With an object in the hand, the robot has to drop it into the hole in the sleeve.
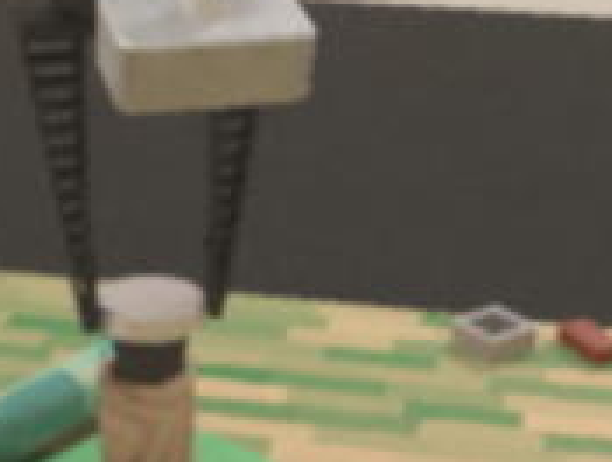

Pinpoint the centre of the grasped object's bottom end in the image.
[150, 363]

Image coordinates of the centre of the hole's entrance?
[146, 366]

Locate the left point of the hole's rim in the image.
[106, 368]

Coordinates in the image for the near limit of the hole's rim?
[147, 385]

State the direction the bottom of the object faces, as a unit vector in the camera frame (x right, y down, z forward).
[-0.04, 0.95, 0.31]

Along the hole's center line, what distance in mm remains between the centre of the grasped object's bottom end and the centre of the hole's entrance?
1.5 mm

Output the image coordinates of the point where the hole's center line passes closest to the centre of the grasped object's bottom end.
[146, 363]

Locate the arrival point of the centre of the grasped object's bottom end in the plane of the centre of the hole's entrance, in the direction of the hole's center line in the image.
[150, 366]
